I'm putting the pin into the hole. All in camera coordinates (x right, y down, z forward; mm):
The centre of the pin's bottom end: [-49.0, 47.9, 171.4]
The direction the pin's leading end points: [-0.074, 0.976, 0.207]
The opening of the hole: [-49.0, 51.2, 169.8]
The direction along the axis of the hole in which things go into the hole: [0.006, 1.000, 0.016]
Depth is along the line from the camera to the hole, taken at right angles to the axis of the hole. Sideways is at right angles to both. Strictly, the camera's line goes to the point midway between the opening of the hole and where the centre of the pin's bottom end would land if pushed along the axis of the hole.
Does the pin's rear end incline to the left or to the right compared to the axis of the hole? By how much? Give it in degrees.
right, 1°
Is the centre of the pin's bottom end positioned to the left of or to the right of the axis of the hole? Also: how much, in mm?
right, 0.5 mm
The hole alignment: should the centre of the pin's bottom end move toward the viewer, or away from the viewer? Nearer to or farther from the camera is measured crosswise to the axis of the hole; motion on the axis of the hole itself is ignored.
toward
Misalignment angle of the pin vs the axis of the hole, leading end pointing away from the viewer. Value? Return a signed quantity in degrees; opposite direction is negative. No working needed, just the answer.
12
